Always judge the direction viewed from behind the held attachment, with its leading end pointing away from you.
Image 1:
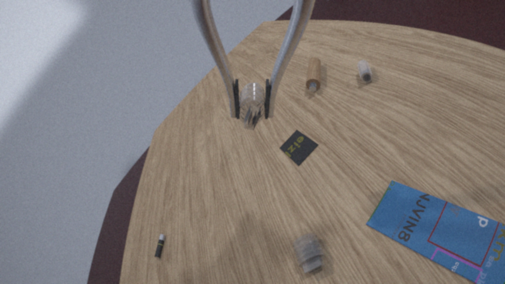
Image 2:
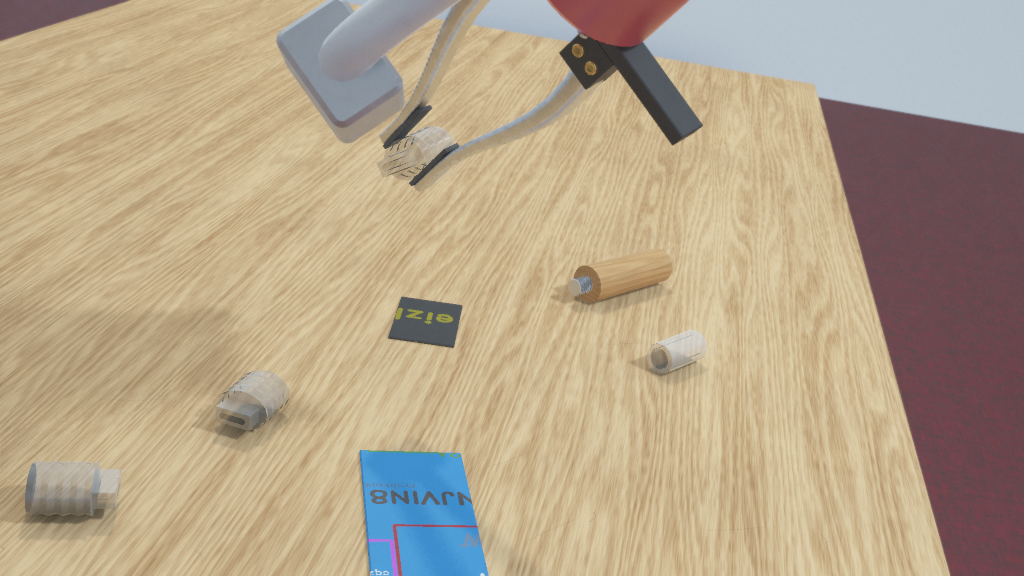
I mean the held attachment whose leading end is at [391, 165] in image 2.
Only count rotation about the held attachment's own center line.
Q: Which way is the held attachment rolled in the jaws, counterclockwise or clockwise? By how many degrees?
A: 18 deg counterclockwise

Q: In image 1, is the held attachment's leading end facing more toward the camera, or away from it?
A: Toward
